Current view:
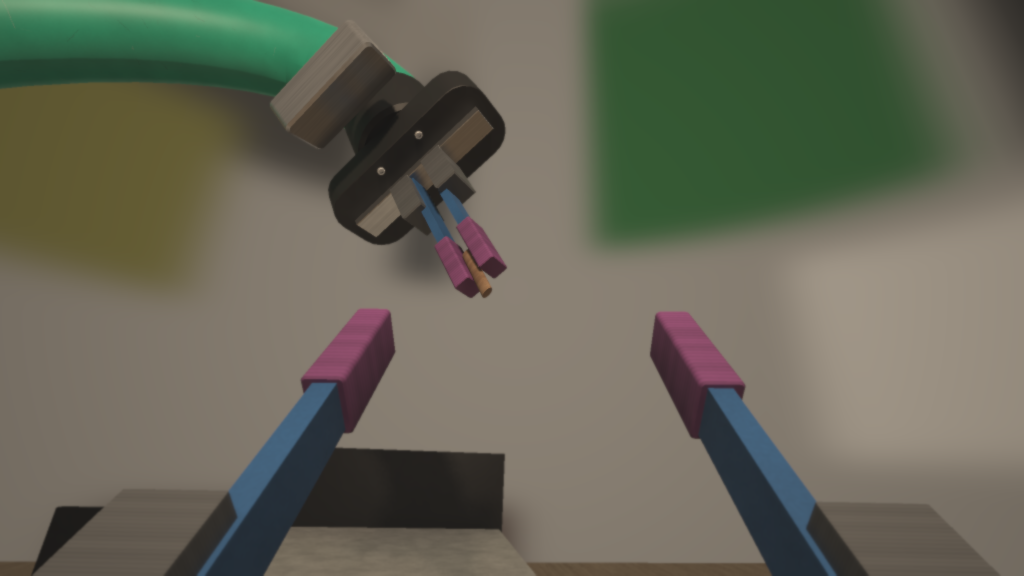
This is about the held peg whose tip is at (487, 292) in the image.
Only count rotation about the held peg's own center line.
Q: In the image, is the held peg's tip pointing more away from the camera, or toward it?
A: Toward
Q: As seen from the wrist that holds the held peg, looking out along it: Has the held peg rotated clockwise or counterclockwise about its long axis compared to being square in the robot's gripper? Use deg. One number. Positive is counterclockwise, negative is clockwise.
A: -17
